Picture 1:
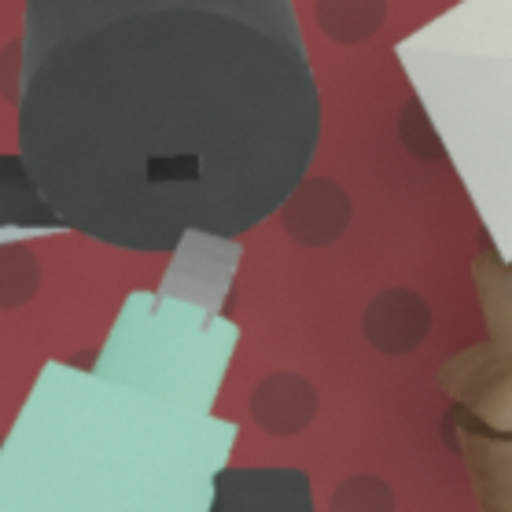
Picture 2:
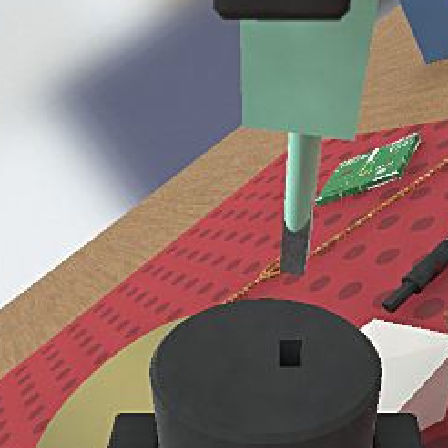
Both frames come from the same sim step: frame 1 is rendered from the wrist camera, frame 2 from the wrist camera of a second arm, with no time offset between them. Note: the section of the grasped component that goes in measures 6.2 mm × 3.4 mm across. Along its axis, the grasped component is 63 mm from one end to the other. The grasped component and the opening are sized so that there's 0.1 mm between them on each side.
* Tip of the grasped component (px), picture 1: (212, 247)
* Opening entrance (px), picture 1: (174, 168)
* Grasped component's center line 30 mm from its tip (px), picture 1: (122, 454)
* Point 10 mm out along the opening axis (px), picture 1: (180, 221)
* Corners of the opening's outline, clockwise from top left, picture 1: (146, 157), (202, 154), (202, 179), (147, 182)
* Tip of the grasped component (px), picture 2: (295, 258)
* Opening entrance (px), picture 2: (291, 352)
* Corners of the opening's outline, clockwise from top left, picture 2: (279, 340), (302, 340), (304, 366), (280, 366)
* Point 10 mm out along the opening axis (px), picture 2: (293, 295)
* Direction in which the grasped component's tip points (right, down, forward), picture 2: [-0.02, 0.59, 0.81]
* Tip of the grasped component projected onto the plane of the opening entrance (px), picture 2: (292, 340)
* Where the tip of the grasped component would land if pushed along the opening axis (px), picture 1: (201, 169)
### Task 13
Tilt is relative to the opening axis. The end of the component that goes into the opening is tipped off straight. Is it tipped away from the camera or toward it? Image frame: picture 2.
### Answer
away
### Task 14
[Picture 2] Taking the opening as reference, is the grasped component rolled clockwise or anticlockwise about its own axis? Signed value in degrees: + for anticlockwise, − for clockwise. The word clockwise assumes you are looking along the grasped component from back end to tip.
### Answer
-10
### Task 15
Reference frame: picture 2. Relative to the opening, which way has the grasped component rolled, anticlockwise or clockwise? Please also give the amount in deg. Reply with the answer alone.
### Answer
Clockwise, 10 degrees
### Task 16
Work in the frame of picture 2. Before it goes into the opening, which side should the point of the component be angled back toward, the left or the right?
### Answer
It should be angled back toward the right.
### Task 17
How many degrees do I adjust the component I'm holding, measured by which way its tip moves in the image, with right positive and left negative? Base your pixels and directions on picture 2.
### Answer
2°
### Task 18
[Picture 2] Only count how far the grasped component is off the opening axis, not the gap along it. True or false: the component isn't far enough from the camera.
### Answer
False
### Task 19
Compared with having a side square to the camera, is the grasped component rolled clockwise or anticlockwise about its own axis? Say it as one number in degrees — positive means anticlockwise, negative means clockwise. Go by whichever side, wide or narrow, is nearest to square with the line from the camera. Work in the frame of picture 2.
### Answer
-5
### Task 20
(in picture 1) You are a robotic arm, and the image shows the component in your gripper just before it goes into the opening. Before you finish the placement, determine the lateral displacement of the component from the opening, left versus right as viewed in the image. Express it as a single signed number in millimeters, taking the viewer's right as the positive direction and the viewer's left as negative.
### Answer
+3.1 mm
